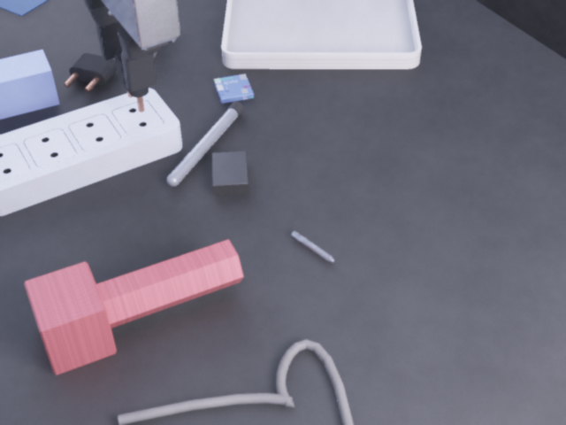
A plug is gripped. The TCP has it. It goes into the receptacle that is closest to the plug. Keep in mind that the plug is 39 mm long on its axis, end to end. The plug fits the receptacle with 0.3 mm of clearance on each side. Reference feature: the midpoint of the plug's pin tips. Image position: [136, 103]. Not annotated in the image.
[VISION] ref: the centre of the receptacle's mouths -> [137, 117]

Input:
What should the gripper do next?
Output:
Tilt the plug's top 2° away from the camera, pivoting on its leading end. Move the plug 0.06 cm left and 0.10 cm towards the camera. Then slide it straight in.
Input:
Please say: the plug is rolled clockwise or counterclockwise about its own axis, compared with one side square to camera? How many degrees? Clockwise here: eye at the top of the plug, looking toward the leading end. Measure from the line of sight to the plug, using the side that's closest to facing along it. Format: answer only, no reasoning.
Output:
18° counterclockwise
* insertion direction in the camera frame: [0.01, 0.72, 0.70]
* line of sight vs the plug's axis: 52°
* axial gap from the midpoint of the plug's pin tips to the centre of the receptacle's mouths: 1.17 cm
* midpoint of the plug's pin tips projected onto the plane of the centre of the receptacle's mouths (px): [138, 116]
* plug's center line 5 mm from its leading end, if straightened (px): [135, 97]
